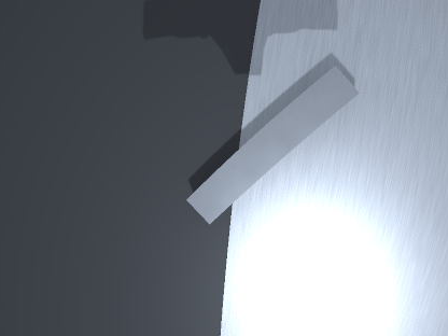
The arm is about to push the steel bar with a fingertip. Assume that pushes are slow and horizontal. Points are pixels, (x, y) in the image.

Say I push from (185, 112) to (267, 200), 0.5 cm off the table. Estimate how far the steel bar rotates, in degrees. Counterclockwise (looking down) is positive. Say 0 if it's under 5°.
36
